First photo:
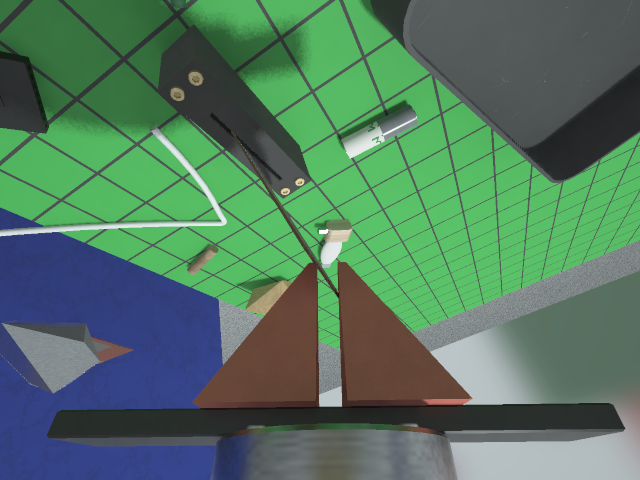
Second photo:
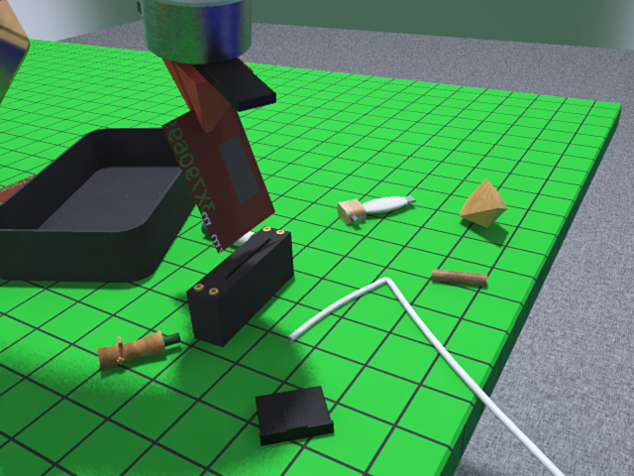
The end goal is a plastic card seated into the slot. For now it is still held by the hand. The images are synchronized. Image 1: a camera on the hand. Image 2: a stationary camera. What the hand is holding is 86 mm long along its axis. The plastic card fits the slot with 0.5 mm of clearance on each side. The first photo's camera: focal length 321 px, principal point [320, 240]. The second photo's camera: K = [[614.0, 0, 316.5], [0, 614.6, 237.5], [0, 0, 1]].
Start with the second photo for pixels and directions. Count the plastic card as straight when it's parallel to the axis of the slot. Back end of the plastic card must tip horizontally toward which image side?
Right
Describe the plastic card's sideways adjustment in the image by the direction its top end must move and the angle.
Right, 15°
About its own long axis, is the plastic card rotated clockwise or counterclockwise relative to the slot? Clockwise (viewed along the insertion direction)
clockwise
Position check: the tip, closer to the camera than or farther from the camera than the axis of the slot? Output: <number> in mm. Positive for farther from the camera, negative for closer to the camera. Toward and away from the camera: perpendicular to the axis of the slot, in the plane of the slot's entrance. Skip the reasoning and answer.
+4
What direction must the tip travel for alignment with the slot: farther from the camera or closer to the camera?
closer
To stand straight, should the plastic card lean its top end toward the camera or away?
toward
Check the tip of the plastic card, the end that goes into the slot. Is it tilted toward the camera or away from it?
Toward the camera
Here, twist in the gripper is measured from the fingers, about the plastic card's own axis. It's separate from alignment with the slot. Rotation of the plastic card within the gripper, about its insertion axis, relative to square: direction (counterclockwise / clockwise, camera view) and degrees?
counterclockwise, 22°
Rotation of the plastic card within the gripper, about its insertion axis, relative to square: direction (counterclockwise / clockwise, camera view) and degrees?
counterclockwise, 22°
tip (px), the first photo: [260, 174]
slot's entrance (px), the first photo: [250, 151]
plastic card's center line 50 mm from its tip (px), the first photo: [296, 230]
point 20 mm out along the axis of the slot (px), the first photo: [254, 176]
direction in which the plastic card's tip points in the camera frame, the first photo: [-0.42, -0.59, 0.69]
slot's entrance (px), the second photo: [248, 257]
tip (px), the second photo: [248, 232]
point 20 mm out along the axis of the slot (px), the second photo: [245, 230]
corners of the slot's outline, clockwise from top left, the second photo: [223, 277], [268, 238], [271, 239], [226, 278]
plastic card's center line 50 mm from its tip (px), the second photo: [219, 162]
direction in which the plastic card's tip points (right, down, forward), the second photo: [0.31, 0.86, 0.42]
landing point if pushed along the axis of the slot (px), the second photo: [250, 254]
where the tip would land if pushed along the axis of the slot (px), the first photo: [256, 154]
